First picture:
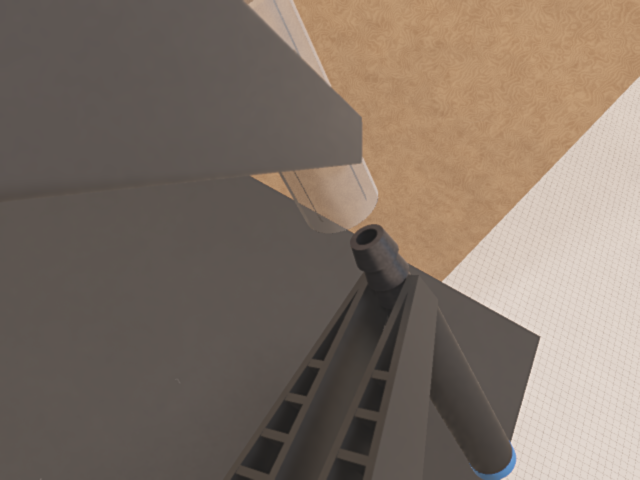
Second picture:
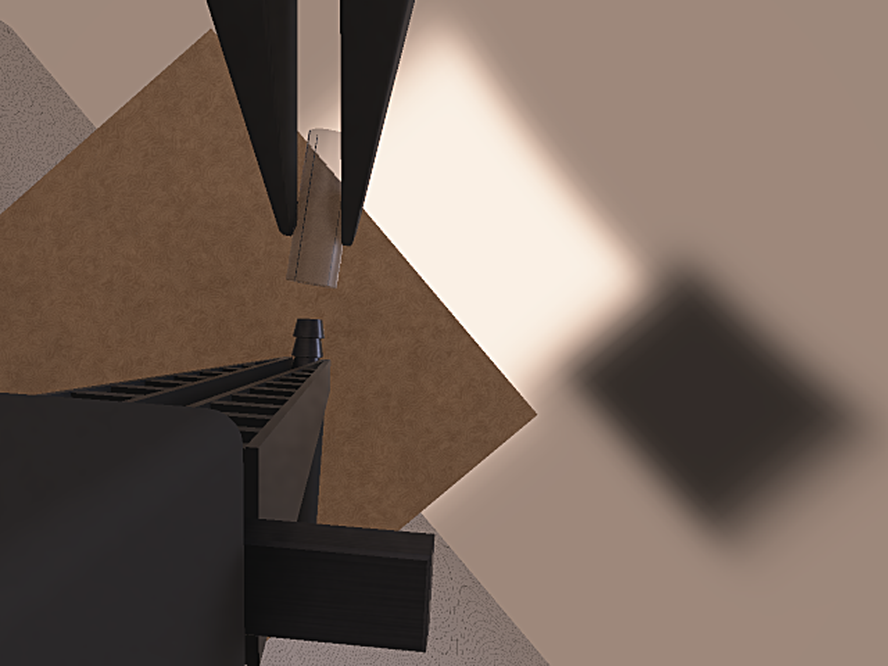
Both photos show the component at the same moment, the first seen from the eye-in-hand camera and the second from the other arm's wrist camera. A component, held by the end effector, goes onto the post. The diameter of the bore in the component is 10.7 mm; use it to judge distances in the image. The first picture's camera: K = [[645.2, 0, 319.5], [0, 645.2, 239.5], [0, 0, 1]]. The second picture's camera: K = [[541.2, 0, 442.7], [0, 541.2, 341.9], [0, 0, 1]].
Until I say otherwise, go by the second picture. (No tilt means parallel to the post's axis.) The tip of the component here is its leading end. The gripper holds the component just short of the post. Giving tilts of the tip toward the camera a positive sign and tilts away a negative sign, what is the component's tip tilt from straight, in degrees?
-3°
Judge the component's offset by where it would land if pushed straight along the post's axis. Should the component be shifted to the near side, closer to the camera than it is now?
No
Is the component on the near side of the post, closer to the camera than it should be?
Yes
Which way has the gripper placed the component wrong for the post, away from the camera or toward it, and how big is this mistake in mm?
Toward the camera, 2.1 mm.
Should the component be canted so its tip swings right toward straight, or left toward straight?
Right
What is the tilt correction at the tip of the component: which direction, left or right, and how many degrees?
Right, 5°
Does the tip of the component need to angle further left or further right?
Further right
